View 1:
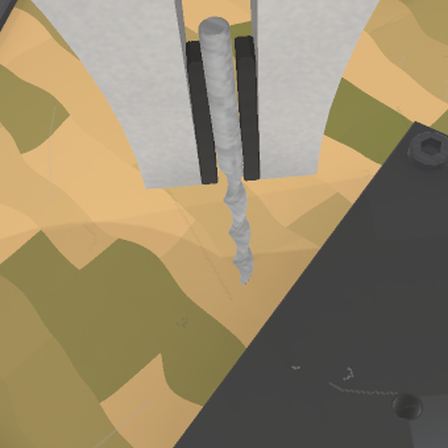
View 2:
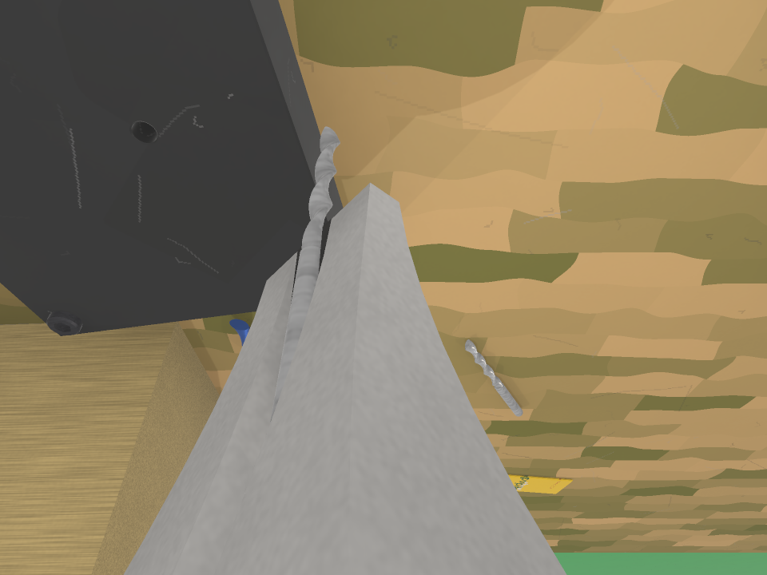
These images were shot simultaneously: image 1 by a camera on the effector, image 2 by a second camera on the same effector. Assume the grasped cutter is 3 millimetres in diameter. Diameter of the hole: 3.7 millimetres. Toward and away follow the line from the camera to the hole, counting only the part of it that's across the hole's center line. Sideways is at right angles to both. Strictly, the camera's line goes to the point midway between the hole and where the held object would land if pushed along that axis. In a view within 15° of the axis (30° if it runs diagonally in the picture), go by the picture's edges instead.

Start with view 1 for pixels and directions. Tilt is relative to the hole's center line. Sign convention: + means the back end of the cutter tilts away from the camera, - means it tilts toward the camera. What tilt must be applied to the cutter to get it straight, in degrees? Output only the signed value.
+2.0
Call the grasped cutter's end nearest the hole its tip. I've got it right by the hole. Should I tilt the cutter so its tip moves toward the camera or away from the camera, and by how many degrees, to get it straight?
Tip toward the camera, 2.0°
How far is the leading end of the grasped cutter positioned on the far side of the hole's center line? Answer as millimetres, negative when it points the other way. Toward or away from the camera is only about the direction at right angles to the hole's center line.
17.2
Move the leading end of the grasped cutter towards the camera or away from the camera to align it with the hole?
towards
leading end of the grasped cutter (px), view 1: (244, 276)
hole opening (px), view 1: (407, 406)
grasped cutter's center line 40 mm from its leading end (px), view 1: (221, 85)
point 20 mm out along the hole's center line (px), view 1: (428, 338)
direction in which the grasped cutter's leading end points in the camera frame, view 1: [0.10, 0.47, 0.88]
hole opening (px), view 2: (143, 133)
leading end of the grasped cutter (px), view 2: (331, 134)
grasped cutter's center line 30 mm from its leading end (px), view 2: (310, 275)
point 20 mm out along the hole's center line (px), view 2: (96, 217)
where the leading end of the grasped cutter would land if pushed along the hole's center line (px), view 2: (332, 125)
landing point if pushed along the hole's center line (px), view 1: (245, 285)
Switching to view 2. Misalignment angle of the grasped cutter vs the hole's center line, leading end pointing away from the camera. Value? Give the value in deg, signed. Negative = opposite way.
1.3
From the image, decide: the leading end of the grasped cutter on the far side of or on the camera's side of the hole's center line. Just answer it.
camera's side
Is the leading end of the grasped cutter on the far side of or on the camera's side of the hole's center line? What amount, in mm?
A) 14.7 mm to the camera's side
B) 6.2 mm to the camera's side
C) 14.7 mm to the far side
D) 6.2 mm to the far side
A
